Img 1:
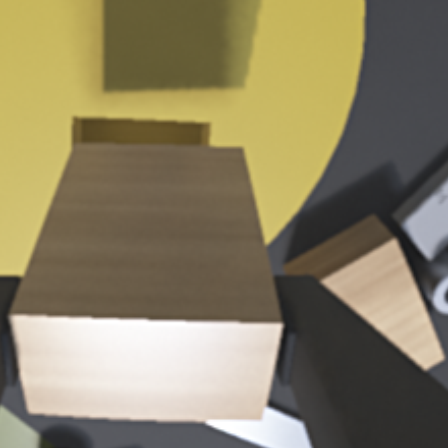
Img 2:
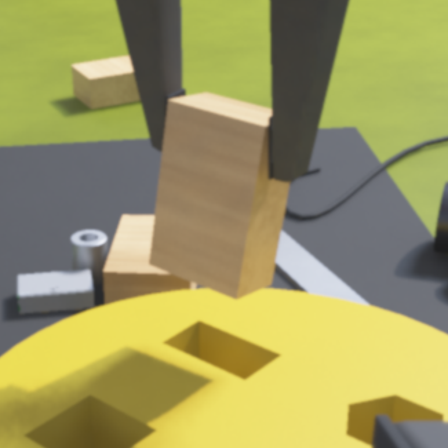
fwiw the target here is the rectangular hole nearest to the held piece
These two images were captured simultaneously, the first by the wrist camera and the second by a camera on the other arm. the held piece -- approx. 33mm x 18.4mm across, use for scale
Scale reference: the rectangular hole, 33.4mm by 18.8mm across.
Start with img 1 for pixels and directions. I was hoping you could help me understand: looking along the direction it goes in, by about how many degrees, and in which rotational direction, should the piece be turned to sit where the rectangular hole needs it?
2° clockwise
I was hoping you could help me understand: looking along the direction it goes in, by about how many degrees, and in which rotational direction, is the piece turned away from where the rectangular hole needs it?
2° counterclockwise
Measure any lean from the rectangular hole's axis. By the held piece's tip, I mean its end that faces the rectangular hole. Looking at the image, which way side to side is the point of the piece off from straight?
Right
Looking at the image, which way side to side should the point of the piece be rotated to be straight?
Left
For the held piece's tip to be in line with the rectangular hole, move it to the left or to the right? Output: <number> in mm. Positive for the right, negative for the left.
-4.0
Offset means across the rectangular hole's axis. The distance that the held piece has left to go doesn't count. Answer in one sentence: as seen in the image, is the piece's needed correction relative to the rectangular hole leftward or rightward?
Its needed correction is leftward.
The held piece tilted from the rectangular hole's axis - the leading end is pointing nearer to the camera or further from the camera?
Nearer
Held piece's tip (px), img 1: (157, 186)
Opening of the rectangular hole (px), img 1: (139, 156)
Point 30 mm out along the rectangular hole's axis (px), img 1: (137, 199)
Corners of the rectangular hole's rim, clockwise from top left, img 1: (71, 116), (211, 122), (205, 196), (71, 190)
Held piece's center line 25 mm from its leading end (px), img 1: (152, 258)
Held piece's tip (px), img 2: (209, 274)
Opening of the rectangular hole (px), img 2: (220, 348)
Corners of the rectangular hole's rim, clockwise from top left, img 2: (161, 342), (199, 320), (282, 354), (245, 380)
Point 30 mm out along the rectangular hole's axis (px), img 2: (222, 264)
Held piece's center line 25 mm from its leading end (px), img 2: (221, 196)
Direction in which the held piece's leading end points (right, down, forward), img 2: [-0.08, 0.89, 0.44]
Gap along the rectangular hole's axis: 25.8 mm
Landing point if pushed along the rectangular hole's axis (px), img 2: (208, 346)
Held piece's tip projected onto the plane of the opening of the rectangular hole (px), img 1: (156, 152)
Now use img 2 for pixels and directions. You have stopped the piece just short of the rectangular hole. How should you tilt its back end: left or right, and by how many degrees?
Left, 7°
